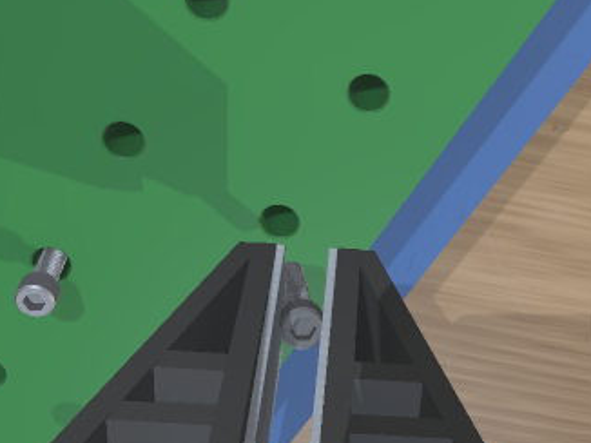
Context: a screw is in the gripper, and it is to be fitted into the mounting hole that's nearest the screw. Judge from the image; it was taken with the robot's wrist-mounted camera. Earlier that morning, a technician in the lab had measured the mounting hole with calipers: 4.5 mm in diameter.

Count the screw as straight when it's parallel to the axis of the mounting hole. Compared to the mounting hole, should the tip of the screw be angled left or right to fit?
Right.
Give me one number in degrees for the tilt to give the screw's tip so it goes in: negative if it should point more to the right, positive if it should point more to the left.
-6°
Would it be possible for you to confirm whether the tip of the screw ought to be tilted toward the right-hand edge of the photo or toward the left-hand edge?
It ought to be tilted toward the right-hand edge.
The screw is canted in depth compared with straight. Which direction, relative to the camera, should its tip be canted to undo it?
Toward the camera
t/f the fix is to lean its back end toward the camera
false
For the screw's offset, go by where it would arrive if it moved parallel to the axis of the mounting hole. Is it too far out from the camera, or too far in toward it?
Too far out from the camera, 3.0 mm.
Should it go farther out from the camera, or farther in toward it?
Farther in toward the camera, 3.0 mm.
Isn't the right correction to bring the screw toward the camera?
Yes
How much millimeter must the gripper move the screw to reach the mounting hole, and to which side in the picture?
2.3 mm to the left
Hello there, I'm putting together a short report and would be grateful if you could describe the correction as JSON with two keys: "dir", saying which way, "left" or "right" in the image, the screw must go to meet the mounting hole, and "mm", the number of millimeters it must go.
{"dir": "left", "mm": 2.3}
